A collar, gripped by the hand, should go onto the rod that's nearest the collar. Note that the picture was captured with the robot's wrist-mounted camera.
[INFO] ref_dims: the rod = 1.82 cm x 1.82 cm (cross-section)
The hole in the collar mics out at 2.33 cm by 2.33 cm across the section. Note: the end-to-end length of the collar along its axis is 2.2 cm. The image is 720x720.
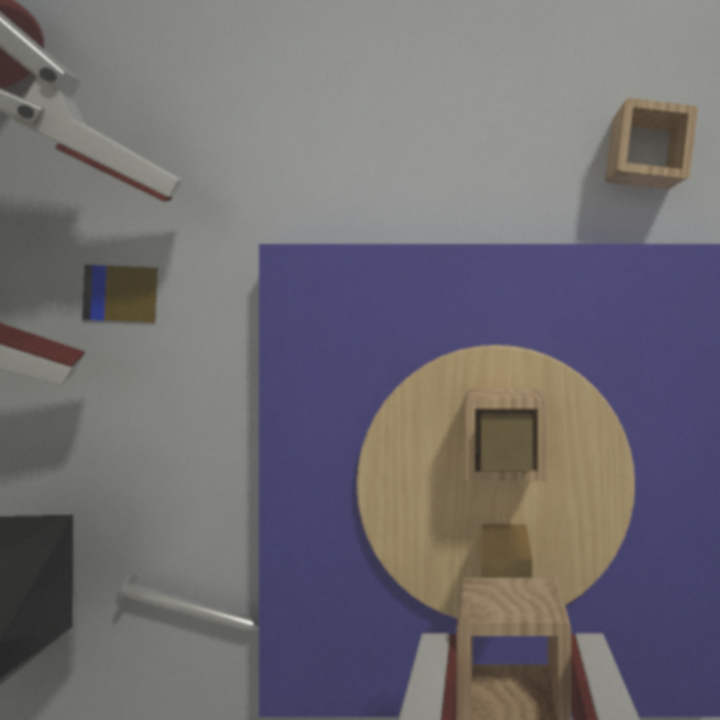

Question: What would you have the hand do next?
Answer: It's lined up and straight, so push it straight on.
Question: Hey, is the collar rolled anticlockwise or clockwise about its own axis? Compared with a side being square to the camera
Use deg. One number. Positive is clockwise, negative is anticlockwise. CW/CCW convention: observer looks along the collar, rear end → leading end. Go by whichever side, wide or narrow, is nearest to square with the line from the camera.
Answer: 4
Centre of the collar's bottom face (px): (510, 626)
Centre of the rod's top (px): (507, 585)
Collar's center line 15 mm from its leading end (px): (512, 661)
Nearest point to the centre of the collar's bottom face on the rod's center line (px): (510, 626)
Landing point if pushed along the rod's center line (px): (507, 585)
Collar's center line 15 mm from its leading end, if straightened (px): (512, 661)
